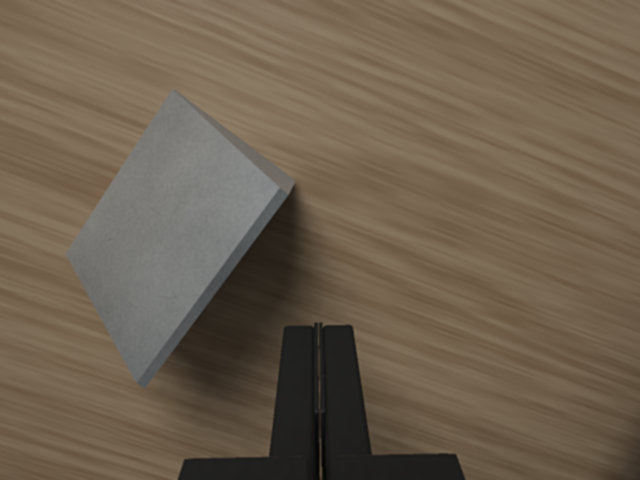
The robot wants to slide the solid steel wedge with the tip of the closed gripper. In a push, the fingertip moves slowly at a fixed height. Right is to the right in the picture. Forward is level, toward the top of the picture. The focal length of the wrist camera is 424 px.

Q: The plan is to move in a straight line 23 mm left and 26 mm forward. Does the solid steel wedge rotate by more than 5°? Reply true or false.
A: true
